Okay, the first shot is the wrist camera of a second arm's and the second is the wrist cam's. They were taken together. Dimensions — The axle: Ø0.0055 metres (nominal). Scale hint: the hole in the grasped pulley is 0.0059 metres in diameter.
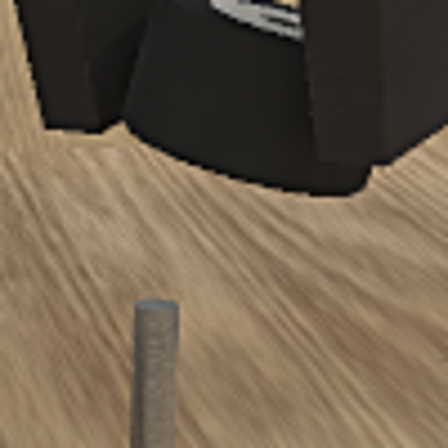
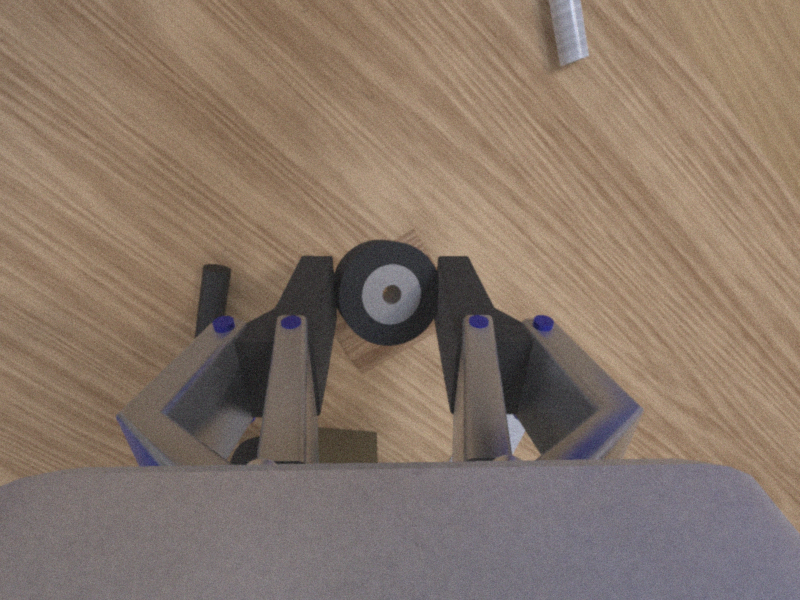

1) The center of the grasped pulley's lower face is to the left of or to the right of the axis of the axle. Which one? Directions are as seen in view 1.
right
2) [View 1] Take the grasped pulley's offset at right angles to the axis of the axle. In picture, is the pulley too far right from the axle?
Yes
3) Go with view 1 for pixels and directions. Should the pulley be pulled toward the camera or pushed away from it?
pulled
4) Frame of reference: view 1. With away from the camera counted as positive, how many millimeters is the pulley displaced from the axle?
22.2 mm
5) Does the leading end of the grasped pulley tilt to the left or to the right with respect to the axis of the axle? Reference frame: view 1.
left
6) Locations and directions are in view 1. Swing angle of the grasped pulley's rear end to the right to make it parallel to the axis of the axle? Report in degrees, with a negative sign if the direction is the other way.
-15
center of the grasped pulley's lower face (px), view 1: (241, 155)
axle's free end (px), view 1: (156, 304)
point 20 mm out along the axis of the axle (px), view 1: (161, 136)
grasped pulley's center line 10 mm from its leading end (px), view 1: (265, 77)
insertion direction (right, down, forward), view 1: [0.01, 0.93, 0.37]
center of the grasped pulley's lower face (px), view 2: (378, 286)
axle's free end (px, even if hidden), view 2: (393, 334)
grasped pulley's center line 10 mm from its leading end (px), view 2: (386, 291)
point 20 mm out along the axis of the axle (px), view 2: (396, 358)
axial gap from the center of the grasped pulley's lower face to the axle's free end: 13.3 mm
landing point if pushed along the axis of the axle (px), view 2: (377, 275)
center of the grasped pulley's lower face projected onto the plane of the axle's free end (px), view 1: (237, 259)
